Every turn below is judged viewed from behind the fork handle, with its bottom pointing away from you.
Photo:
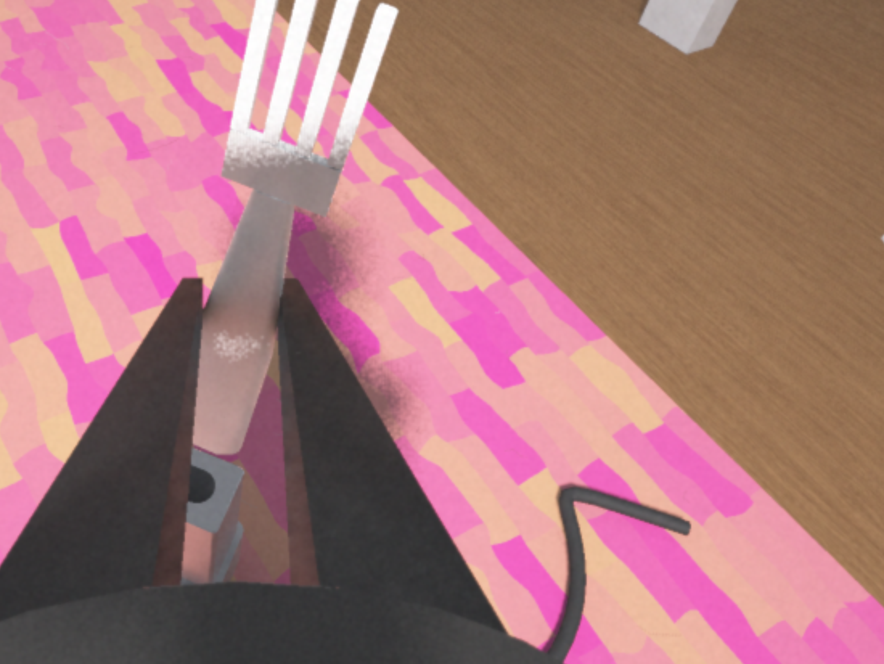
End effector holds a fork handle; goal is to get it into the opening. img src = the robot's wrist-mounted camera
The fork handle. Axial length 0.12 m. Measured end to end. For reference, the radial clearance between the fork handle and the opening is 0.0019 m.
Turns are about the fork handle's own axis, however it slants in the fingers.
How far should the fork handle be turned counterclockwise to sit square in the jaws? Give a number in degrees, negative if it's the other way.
20.4
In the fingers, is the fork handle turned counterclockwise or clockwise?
Clockwise
